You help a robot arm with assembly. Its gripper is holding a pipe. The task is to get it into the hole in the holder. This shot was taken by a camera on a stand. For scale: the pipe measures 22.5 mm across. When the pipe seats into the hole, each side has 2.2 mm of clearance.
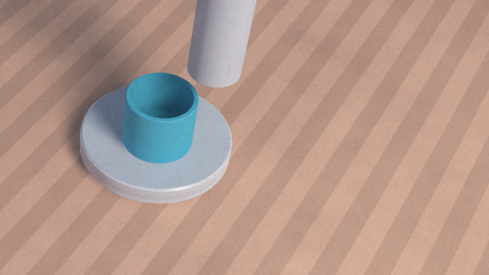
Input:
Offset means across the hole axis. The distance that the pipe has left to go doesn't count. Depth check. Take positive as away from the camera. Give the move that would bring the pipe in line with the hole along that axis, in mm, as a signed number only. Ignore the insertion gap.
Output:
-8.6
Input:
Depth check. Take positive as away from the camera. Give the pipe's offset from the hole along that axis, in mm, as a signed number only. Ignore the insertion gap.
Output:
+8.6
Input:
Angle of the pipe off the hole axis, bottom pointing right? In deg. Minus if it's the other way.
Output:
0
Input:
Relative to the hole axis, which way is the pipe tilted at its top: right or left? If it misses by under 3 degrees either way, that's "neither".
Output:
neither
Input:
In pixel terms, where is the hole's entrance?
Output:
(162, 96)
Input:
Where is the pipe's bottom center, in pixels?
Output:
(214, 69)
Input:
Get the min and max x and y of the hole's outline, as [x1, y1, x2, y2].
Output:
[130, 75, 194, 118]
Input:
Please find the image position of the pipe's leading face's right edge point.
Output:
(241, 73)
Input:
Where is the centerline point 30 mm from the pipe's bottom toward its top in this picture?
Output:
(224, 9)
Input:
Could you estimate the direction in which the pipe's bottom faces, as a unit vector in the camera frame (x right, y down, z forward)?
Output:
[-0.05, 0.64, 0.77]
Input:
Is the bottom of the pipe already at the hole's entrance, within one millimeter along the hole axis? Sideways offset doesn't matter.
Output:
No
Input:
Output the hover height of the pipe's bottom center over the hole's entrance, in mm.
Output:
10.8 mm
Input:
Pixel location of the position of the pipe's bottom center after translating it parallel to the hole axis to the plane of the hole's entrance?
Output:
(210, 89)
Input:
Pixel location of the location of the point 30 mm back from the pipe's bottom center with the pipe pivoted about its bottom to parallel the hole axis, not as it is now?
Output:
(224, 9)
